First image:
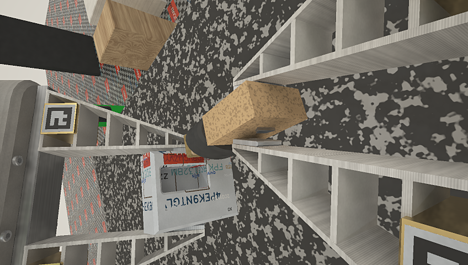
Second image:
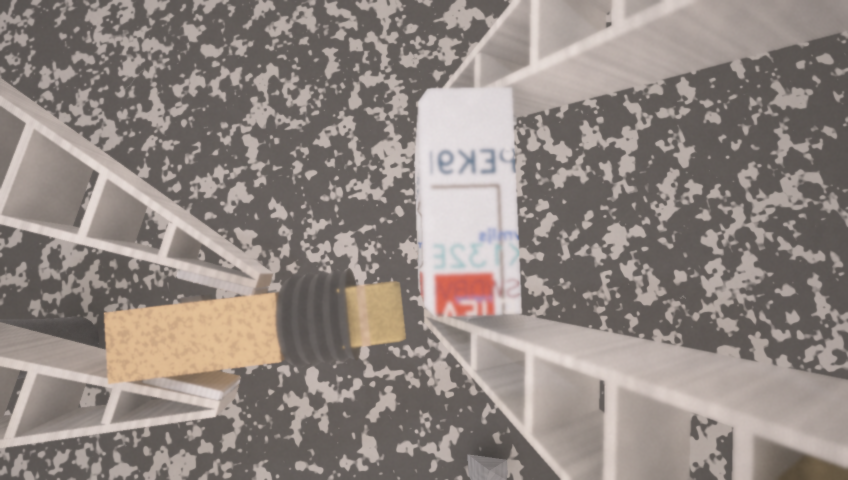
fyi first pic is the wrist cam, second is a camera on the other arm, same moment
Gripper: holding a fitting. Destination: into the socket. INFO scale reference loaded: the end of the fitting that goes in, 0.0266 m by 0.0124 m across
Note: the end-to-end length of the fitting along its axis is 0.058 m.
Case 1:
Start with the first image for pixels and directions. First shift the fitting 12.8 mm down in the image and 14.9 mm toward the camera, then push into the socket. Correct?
No. Tilt the fitting's tail end 5° down in the image, pivoting on its tip. Twist it 2° clockwise, as seen from its tail end. Then make that move, and slide it straight in.

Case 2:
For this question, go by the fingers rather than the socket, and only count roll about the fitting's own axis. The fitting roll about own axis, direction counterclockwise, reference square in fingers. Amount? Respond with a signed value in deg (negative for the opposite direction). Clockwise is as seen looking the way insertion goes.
0
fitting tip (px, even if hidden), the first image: [205, 146]
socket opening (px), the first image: [186, 177]
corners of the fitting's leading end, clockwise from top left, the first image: [183, 136], [222, 135], [226, 154], [187, 157]
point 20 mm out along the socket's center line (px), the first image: [206, 172]
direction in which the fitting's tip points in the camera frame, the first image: [-0.57, 0.34, 0.75]
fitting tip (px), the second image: [401, 307]
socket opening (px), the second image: [420, 236]
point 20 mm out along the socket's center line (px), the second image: [326, 239]
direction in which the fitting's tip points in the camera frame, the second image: [0.99, -0.11, 0.08]
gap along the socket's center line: 4.6 mm
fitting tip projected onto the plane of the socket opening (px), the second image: [420, 306]
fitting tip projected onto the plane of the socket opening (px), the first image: [201, 147]

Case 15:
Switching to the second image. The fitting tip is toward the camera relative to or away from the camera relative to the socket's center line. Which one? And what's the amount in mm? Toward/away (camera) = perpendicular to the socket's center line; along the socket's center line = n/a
11.8 mm away

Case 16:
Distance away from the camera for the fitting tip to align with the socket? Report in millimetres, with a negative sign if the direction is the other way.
-11.8
